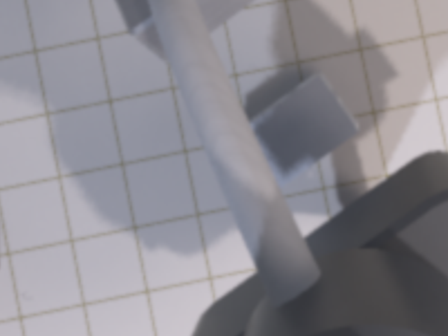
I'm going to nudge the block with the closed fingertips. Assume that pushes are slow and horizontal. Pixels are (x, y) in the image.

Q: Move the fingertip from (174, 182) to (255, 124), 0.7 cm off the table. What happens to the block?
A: It slides, and turns clockwise by about 20° (seen from above).
